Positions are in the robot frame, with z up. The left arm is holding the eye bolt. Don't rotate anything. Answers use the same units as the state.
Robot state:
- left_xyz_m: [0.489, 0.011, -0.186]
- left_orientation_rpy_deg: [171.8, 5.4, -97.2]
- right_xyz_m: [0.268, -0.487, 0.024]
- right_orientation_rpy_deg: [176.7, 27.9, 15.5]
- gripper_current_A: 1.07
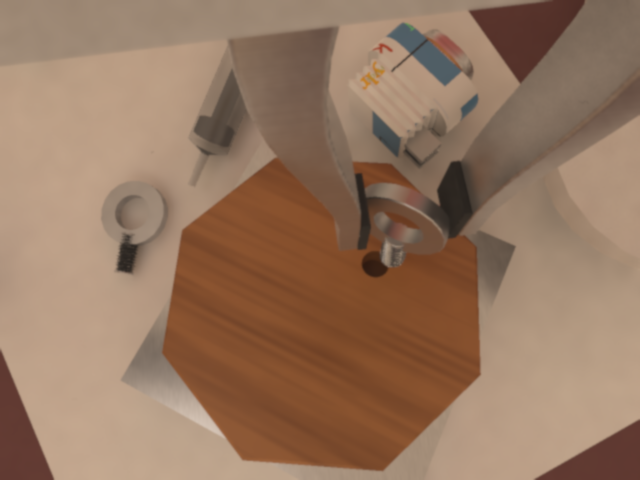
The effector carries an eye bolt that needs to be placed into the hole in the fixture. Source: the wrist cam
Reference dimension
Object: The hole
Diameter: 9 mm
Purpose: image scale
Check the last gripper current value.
1.07 A
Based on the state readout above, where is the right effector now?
[0.268, -0.487, 0.024]
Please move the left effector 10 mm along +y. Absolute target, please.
[0.489, 0.021, -0.186]
